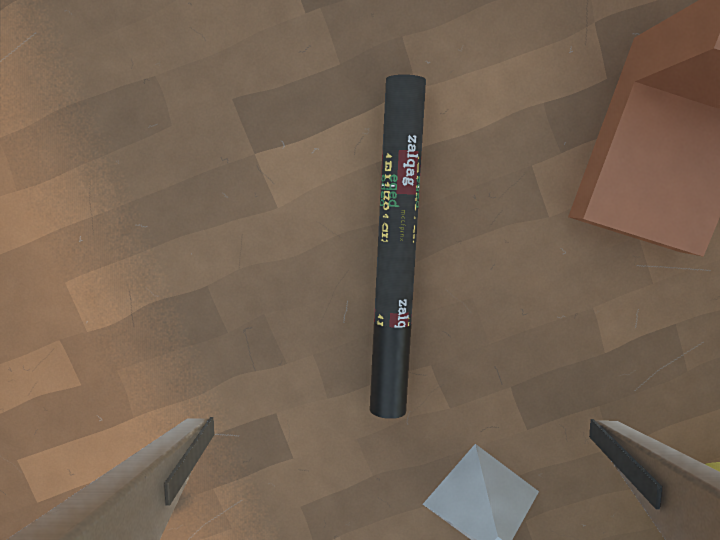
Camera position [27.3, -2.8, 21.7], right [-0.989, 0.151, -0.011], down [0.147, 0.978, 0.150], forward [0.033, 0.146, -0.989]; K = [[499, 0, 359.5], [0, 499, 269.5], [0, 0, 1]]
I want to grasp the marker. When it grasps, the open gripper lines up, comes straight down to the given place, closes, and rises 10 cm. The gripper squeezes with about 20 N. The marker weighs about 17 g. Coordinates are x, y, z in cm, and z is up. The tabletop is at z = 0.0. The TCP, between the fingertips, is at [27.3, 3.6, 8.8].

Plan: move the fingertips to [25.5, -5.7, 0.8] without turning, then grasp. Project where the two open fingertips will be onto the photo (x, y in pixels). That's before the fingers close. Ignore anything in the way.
[272, 114] and [527, 114]

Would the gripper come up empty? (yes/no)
no

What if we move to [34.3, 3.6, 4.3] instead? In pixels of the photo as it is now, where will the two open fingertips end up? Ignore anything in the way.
[64, 396] and [344, 398]

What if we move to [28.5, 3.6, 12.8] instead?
[94, 527] and [620, 531]
